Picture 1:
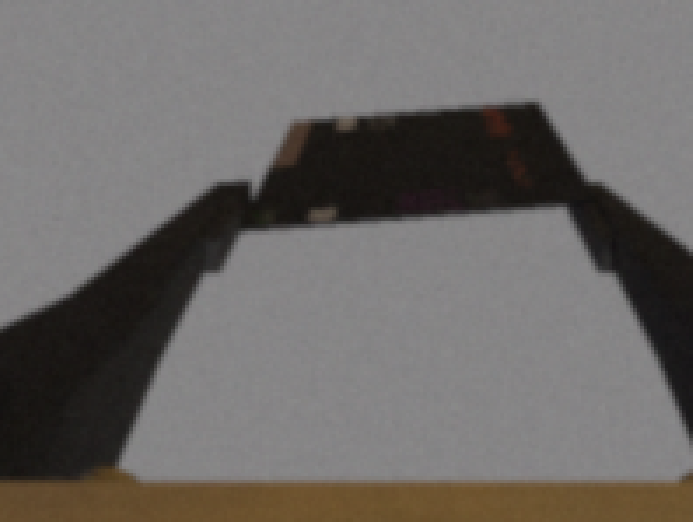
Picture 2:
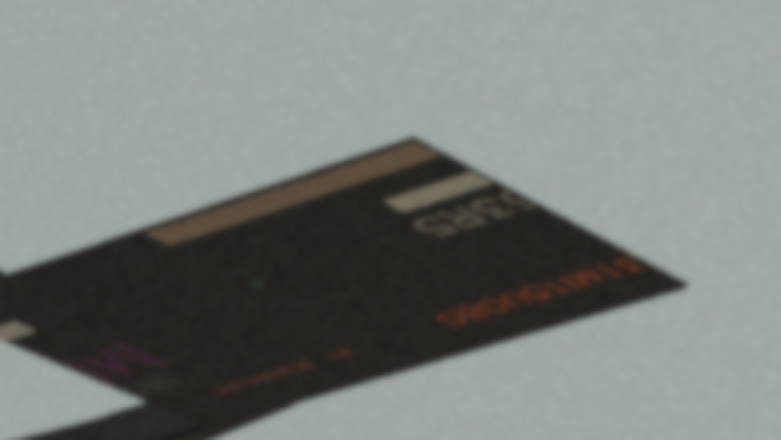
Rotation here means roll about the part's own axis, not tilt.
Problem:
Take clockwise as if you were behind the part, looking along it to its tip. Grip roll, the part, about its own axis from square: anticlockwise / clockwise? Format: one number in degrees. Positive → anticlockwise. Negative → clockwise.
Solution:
4.7

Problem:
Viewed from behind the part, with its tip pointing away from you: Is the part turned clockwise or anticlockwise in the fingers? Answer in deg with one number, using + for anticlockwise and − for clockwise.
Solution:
4.7

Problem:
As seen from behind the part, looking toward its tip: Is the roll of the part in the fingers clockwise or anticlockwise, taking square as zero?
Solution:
anticlockwise

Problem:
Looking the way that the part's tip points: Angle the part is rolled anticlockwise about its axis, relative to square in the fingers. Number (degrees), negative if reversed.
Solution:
4.7
